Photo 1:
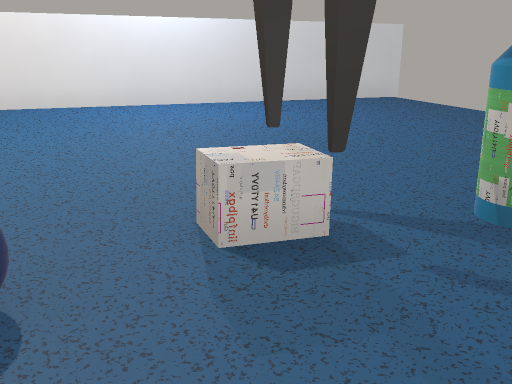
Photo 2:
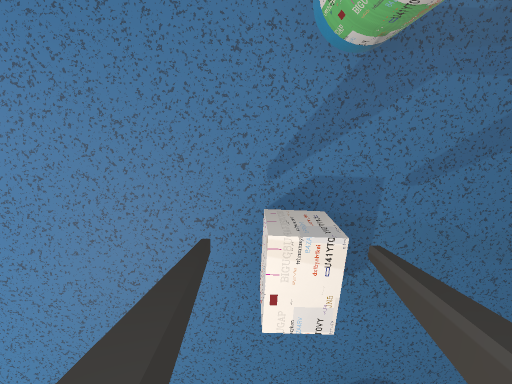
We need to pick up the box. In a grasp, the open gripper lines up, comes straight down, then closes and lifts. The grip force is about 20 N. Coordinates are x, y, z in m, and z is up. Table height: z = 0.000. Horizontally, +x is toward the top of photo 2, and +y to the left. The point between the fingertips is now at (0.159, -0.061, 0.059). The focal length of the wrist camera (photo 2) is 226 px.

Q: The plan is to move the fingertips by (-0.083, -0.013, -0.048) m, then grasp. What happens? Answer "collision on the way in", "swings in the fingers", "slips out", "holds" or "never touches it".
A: never touches it

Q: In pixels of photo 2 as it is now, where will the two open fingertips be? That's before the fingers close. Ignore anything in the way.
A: (238, 302) and (345, 305)

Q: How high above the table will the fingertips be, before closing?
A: 0.012 m

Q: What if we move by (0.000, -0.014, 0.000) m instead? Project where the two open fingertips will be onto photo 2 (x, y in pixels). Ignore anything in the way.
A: (233, 244) and (390, 250)

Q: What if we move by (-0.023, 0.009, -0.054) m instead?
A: (212, 239) and (324, 243)

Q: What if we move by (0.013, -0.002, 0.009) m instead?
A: (210, 232) and (383, 239)
